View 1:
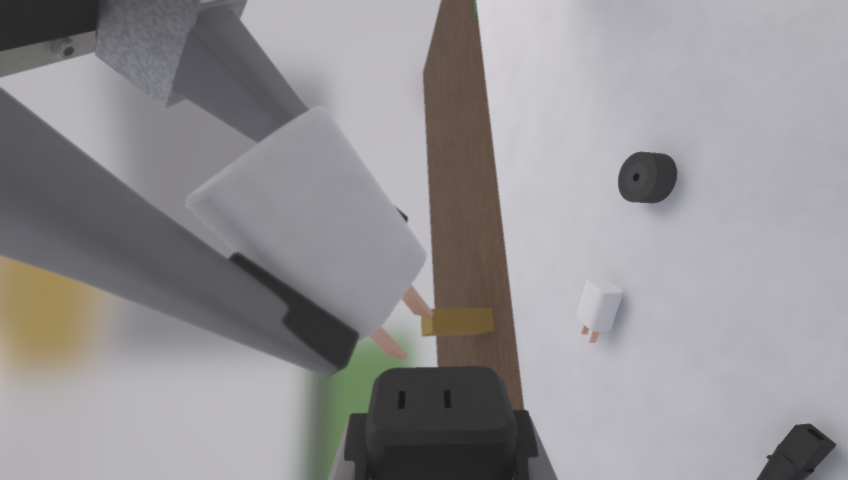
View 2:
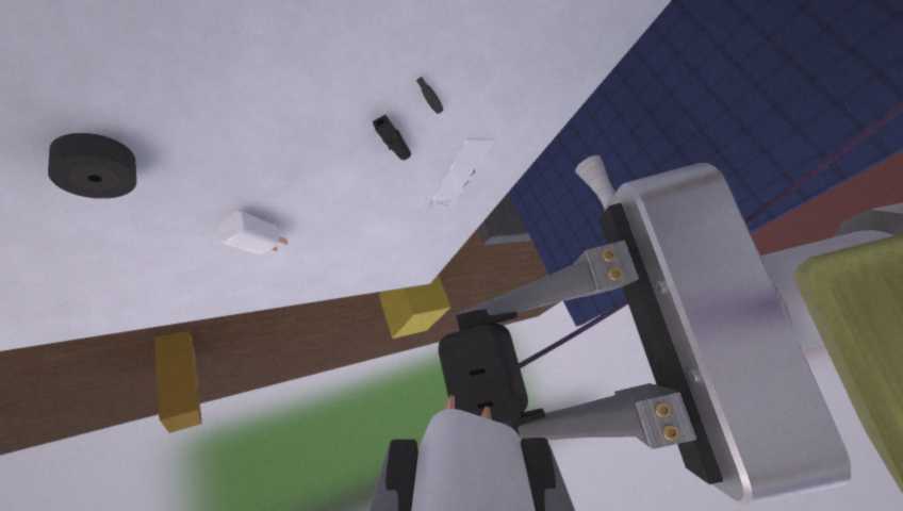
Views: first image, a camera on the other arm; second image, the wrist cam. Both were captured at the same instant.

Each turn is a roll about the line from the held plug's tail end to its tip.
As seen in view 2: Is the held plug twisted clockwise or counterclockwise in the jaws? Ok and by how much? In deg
Clockwise, 21.7°

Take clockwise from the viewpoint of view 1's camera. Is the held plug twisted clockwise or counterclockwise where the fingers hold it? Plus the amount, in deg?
Clockwise, 21.7°

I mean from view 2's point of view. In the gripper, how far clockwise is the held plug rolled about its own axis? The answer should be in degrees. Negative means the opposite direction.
+21.7
